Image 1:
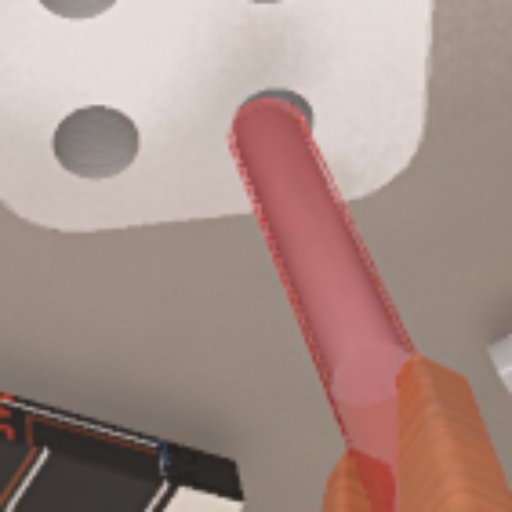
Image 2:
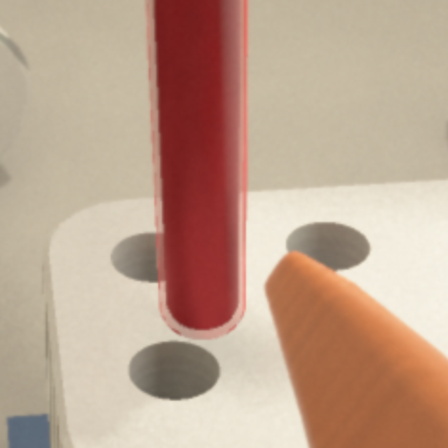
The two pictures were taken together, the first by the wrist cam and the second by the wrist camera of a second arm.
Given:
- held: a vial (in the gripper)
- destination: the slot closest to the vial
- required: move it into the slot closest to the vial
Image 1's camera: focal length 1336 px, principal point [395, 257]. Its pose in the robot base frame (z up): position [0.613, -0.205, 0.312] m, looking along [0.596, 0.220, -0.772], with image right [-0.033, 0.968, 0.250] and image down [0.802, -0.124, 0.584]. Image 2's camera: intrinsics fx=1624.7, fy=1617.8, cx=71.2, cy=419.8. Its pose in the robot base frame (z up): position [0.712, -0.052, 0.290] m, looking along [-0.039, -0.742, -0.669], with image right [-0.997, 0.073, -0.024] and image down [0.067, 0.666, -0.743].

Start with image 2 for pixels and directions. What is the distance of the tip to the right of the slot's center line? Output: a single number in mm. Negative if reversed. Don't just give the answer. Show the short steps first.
Tip at [202, 313], slot at [174, 370]
Gap along the axis ≈ 5.8 mm
Pushed straight in, it lands at [201, 356]
Its miss has a component of 26.4 px right
Scale that way ≈ 9.45 px/mm
Offset = 26.4 / 9.45 = 2.8 mm
Answer: 2.8
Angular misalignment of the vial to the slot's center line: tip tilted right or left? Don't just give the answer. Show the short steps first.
Tip at [202, 313]
30 mm back along its center line: [197, 70]
If it were straight, that would be at [212, 57]
The difference has a component of 14.4 px left
At about 10.97 px/mm, that's 14.4 / 10.97 = 1.3 mm
Its tail end leans asin(1.3 / 30) = 2° that way, so its tip points right
Answer: Right
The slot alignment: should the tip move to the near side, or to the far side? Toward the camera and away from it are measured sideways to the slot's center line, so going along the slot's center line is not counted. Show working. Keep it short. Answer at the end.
Image 2: tip at [202, 313], slot at [174, 370]
Image 1: tip at [264, 129], slot at [273, 124]
Let g be the gap along the axis, d the offset away from image 2's camera, and s the offset to the right in image 2
s ≈ 2.8 mm
In image 2 it looks 5.9 mm out along the axis: 0.76 g + 0.65 d - 0.01 s = 5.9
In image 1 it looks -1.1 mm across the axis (right is positive): -0.91 d + 0.4 s = -1.1
Solving: g = 5.7 mm, d = 2.4 mm
Answer: Near side
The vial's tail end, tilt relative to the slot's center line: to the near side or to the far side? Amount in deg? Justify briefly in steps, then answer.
If it were straight, the vial would be seen about 52° from end-on
It's seen about 48° from end-on
Its tail end leans 52 - 48 = 4° to the near side, so its tip points to the far side
Answer: 4° to the near side
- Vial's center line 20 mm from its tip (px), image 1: [312, 237]
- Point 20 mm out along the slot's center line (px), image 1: [307, 221]
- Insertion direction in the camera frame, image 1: [-0.25, -0.58, 0.77]
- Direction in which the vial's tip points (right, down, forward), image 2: [0.07, 0.69, 0.72]
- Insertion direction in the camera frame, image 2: [0.02, 0.74, 0.67]
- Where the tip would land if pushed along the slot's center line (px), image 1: [255, 103]
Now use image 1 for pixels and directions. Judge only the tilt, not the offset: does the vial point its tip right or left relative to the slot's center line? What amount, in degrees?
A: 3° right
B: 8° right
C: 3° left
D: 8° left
C
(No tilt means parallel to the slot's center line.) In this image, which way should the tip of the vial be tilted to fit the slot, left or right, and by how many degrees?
Right, 3 degrees
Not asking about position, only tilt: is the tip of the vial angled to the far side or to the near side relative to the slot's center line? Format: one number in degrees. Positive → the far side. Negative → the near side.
-4
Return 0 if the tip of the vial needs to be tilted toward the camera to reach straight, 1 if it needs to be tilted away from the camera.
1
